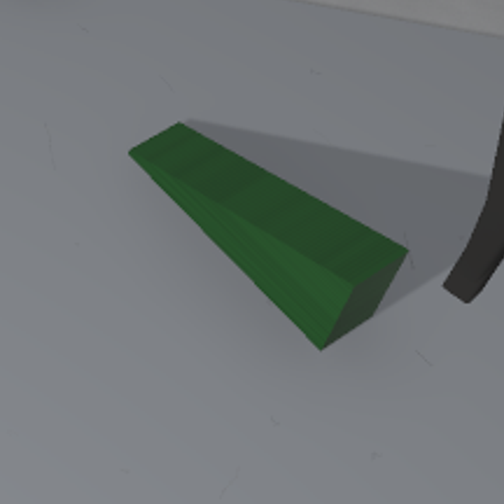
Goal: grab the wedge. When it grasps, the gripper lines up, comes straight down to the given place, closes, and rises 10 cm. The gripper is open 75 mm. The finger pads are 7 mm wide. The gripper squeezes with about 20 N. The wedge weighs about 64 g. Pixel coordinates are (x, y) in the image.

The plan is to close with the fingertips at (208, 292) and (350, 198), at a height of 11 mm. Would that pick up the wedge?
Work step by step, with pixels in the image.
Way in: clear.
The fingers overlap it by 20 mm from their tips.
Width at the pads: 26 mm
Once gripped, the pads press on it head-on.
Weight: about 64 g
Center of mass: (282, 238), 1 mm horizontally from the middle of where it's gripped
The pads can hold that.
Answer: Yes.
